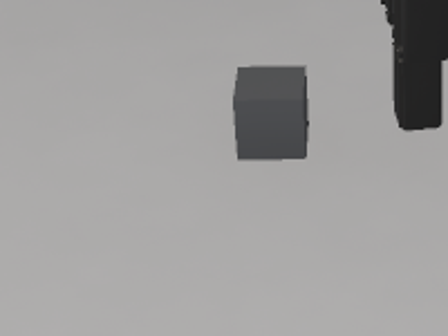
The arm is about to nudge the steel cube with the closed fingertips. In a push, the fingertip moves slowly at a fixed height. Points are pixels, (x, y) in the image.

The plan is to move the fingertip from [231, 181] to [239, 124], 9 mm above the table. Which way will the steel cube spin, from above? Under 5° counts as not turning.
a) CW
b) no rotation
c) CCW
a

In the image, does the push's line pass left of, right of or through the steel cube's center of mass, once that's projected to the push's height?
Left of it

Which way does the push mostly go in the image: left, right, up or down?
up
